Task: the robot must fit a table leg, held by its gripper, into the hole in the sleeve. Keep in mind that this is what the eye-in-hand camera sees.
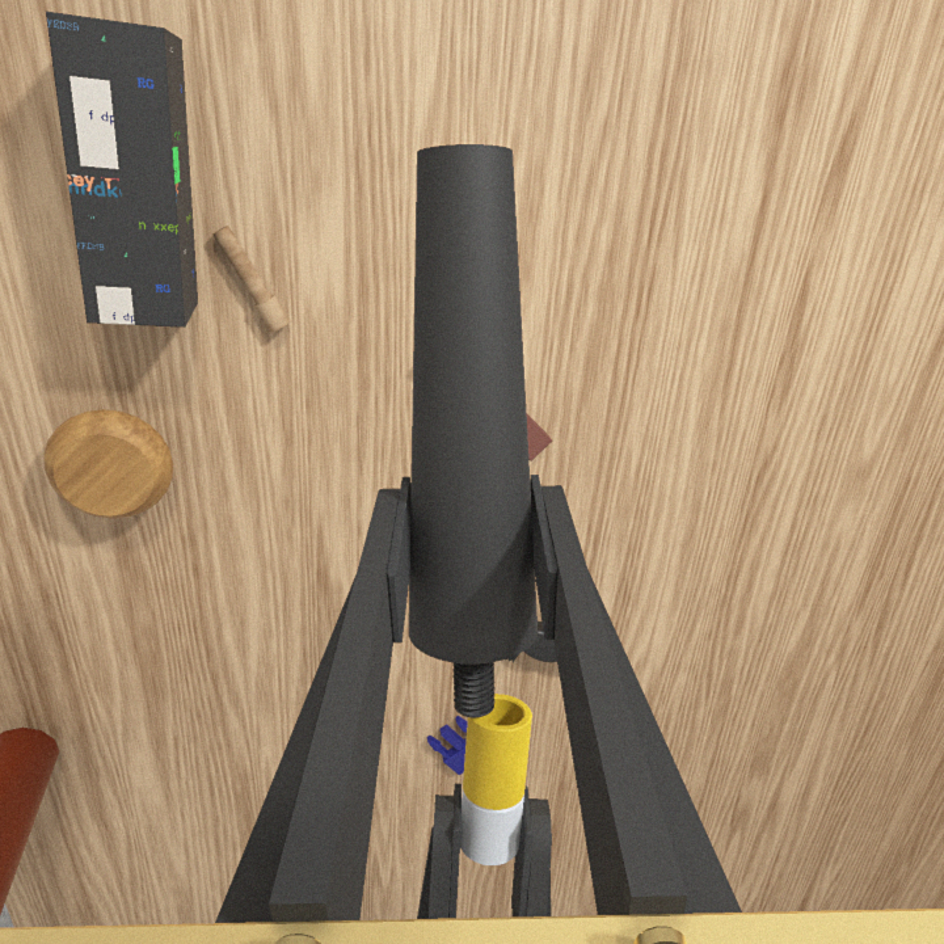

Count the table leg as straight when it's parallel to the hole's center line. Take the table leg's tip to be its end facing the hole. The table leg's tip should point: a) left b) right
a
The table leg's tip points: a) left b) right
b
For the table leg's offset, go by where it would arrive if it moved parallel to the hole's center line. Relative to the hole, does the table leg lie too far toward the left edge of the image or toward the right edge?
It lies too far toward the left edge.
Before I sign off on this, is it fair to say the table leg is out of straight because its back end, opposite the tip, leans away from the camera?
No
